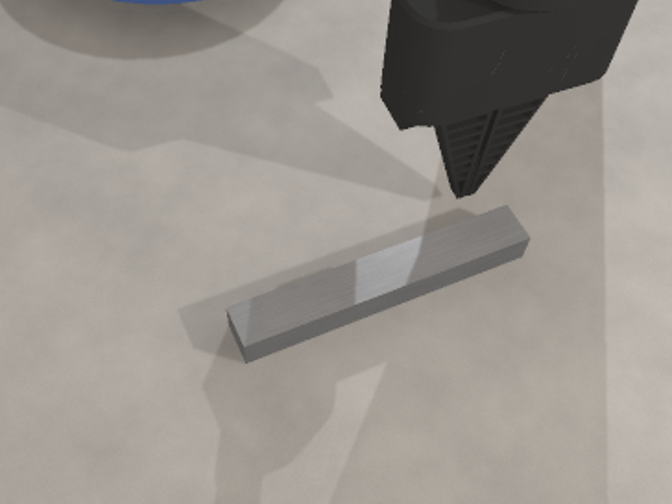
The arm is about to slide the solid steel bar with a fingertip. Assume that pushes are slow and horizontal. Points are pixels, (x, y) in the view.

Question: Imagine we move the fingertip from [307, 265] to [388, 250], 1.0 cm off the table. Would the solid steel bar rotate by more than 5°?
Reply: No.
